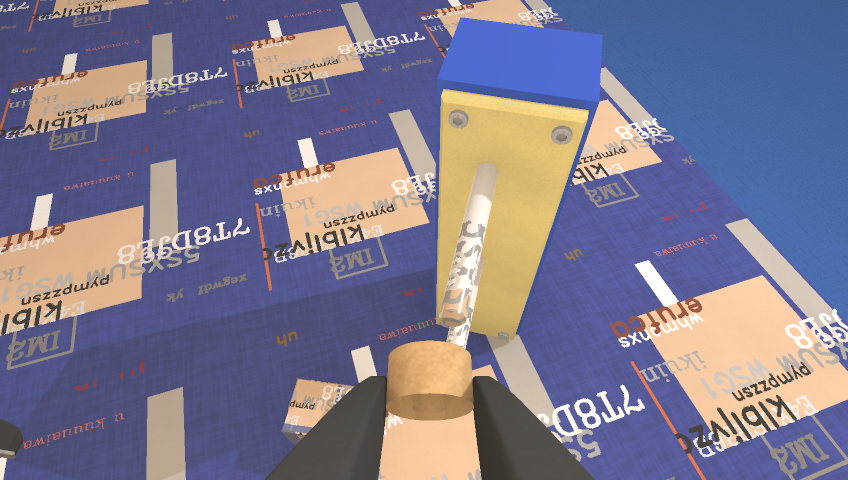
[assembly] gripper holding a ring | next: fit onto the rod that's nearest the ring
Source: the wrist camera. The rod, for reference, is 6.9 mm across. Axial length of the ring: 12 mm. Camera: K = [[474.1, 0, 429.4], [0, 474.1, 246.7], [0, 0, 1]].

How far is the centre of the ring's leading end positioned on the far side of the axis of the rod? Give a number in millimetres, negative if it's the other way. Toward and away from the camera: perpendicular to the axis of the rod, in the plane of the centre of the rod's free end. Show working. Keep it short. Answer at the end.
Leading end at (429, 357), rod at (451, 322)
Gap along the axis ≈ 9.9 mm
Pushed straight on, it lands at (439, 320)
Its miss has a component of 1.6 px to the far side
Scale that way ≈ 1.84 px/mm
Offset = 1.6 / 1.84 = 0.9 mm
Answer: 0.9
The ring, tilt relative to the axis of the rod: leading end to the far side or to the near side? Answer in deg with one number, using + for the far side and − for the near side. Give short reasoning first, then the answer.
If it were straight, the ring would be seen about 68° from end-on
It's seen about 67° from end-on
Its tail end leans 68 - 67 = 1° to the near side, so its leading end points to the far side
Answer: 1
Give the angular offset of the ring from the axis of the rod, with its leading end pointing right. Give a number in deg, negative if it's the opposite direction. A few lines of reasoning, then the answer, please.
Leading end at (429, 357)
10 mm back along its center line: (429, 400)
If it were straight, that would be at (419, 398)
The difference has a component of 10.5 px right
At about 4.5 px/mm, that's 10.5 / 4.5 = 2.3 mm
Its tail end leans asin(2.3 / 10) = 13° that way, so its leading end points left
Answer: -13
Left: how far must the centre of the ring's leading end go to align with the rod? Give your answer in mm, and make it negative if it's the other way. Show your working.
Leading end at (429, 357), rod at (451, 322)
Gap along the axis ≈ 9.9 mm
Pushed straight on, it lands at (439, 320)
Its miss has a component of 12.3 px left
Scale that way ≈ 4.08 px/mm
Offset = 12.3 / 4.08 = 3.0 mm
Answer: -3.0
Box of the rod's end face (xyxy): [442, 317, 460, 326]
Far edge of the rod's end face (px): (450, 326)
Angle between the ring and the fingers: 45°
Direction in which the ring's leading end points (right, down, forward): [0.00, -0.81, 0.59]
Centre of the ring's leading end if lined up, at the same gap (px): (442, 359)
